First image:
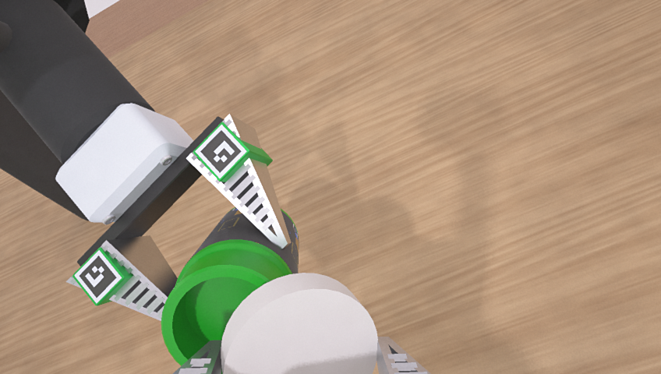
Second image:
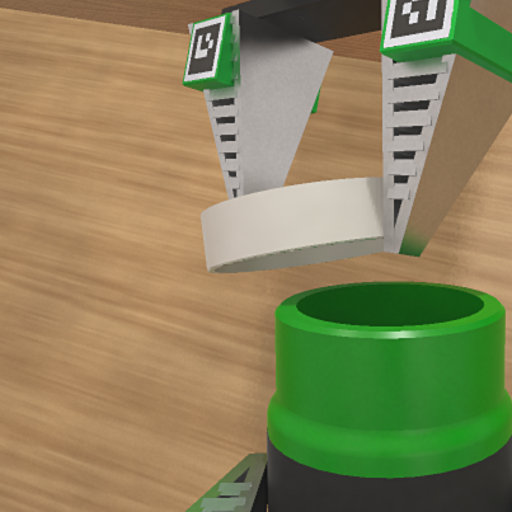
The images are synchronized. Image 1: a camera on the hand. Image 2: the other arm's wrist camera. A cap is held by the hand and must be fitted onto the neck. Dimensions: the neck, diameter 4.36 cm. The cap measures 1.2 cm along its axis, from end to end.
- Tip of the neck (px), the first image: (226, 326)
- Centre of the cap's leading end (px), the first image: (296, 341)
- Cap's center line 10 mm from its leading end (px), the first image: (304, 359)
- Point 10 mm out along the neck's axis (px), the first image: (220, 343)
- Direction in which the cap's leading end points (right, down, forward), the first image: [-0.32, -0.20, 0.92]
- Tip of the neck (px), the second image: (390, 302)
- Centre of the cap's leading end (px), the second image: (321, 255)
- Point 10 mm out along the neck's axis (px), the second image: (390, 250)
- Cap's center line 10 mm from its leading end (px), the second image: (314, 210)
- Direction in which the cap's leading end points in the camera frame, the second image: [0.16, 0.98, -0.13]
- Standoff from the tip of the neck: 6.3 mm
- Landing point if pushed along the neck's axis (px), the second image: (321, 284)
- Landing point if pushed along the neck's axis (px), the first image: (296, 330)

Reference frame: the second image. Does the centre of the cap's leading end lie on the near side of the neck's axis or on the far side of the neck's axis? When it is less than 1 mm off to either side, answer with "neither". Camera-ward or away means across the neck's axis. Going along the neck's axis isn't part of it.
Far side

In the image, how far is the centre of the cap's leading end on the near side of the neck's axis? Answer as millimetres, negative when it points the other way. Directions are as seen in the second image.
-19.1

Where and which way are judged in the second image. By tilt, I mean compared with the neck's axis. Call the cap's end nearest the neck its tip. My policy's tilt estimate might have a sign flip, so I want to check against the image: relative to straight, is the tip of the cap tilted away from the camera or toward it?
The tip is tilted toward the camera.

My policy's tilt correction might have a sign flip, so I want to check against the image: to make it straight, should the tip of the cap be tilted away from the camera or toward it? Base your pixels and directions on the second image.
The tip should be tilted away from the camera.
